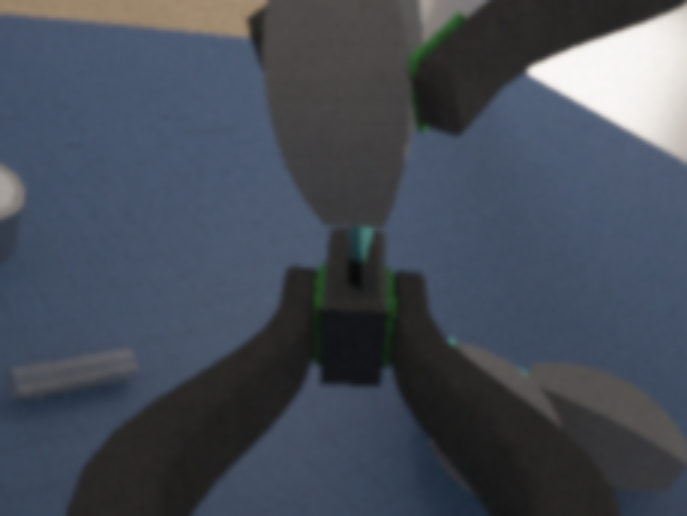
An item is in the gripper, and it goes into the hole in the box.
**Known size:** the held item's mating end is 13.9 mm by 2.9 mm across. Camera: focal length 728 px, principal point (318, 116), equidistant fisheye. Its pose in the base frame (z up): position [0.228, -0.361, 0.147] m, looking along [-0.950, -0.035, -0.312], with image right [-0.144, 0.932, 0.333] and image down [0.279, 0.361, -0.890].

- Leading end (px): (361, 247)
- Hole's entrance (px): (354, 270)
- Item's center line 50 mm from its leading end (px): (347, 17)
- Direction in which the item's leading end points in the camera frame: [0.08, 0.93, 0.35]
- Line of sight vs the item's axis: 59°
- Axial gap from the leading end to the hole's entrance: 3 mm
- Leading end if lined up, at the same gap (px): (354, 259)
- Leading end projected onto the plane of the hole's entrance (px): (361, 257)
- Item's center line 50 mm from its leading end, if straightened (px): (372, 17)
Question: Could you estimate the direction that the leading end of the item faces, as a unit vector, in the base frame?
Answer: [-0.09, 0.40, -0.91]
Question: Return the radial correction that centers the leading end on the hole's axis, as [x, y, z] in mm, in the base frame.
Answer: [5.3, -0.8, -0.7]
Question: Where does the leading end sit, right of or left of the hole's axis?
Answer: Right
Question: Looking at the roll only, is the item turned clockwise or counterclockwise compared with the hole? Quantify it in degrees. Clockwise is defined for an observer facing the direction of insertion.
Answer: Clockwise, 9°
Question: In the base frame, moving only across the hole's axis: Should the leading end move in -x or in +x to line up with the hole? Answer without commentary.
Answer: +x
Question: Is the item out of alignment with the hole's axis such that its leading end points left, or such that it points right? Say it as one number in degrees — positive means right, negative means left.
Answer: +5
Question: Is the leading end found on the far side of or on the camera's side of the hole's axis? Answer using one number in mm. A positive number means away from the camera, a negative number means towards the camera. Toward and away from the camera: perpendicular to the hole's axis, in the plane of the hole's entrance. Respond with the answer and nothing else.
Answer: +5
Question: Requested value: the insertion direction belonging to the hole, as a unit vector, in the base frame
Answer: [-0.07, 0.31, -0.95]
